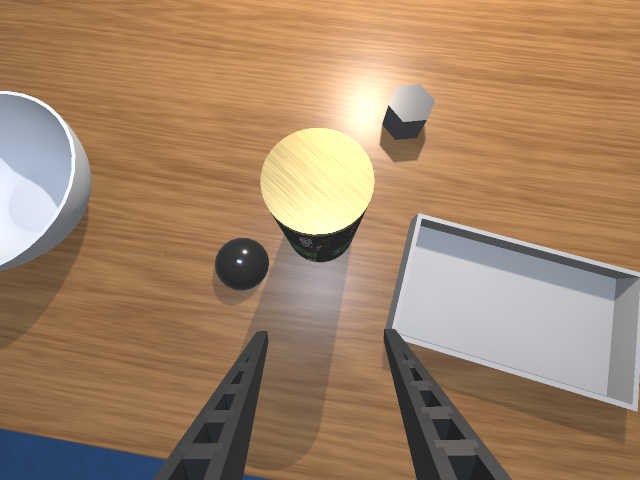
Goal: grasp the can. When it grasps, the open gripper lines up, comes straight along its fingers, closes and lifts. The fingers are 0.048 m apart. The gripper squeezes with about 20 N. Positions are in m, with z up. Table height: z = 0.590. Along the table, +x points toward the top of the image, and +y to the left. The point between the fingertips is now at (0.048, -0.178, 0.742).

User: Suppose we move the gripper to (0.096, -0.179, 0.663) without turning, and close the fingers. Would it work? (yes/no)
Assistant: no

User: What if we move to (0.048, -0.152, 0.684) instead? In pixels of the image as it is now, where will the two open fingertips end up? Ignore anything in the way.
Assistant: (243, 324) and (321, 322)

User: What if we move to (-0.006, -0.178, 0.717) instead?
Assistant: (274, 452) and (378, 450)

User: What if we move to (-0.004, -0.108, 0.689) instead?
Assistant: (158, 419) and (243, 418)
